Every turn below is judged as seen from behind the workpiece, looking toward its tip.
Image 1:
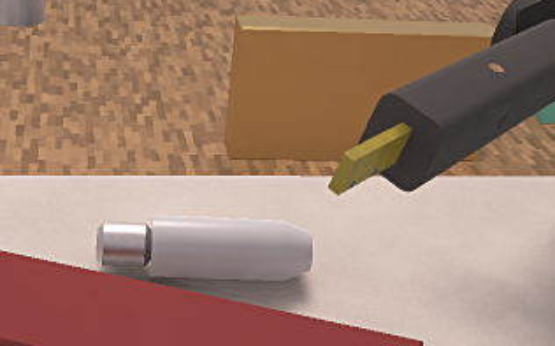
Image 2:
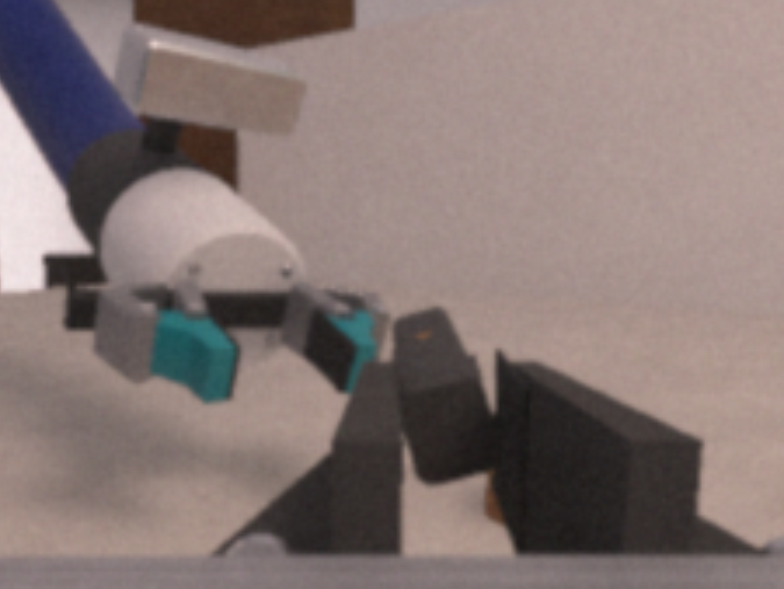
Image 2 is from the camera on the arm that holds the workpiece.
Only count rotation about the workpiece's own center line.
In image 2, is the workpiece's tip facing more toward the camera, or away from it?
Away

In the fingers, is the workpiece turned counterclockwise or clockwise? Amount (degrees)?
Counterclockwise, 15.4°
